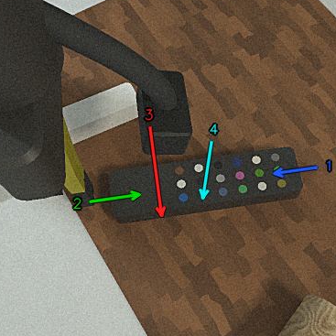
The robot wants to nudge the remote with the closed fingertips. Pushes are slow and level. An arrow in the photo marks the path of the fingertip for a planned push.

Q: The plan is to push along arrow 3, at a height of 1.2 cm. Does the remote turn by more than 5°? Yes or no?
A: Yes
